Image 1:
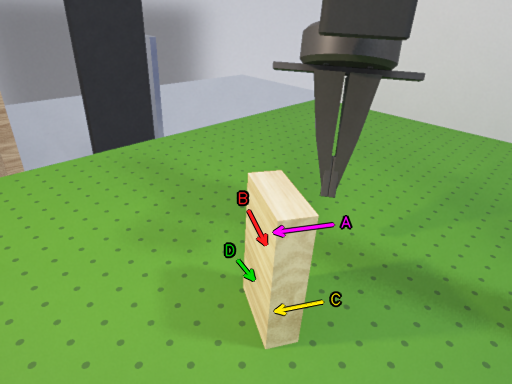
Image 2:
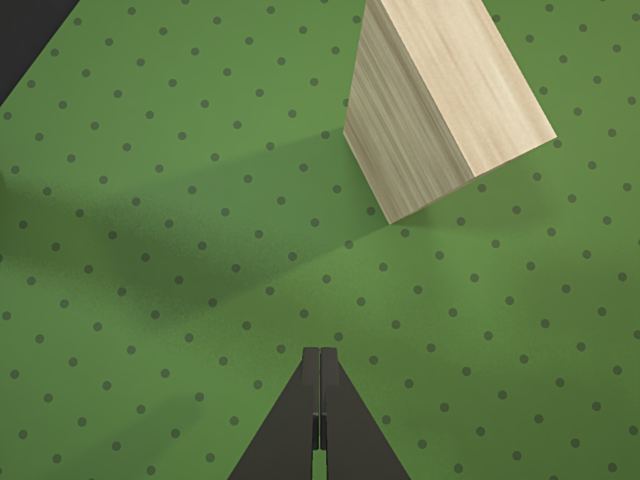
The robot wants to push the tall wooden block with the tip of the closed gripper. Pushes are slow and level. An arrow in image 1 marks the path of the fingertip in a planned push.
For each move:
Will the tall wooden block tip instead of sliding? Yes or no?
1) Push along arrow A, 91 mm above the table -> Yes
